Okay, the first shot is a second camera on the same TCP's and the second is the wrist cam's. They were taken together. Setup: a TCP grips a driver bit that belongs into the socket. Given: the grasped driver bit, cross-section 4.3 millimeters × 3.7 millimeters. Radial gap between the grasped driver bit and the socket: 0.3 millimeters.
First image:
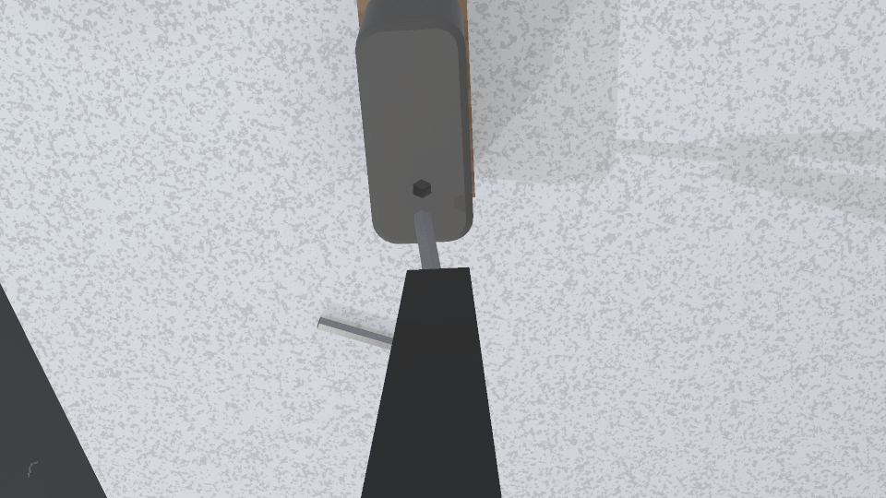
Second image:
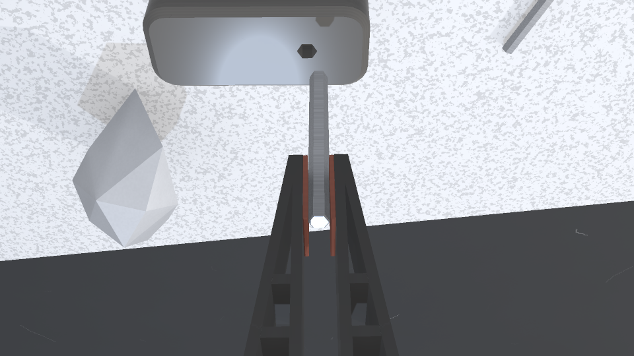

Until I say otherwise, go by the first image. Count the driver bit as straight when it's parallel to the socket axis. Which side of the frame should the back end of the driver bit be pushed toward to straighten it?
Left
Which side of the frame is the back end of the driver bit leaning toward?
Right
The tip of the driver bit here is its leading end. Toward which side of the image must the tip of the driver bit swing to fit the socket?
Right
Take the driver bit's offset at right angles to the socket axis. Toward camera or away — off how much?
2.9 mm away from the camera.
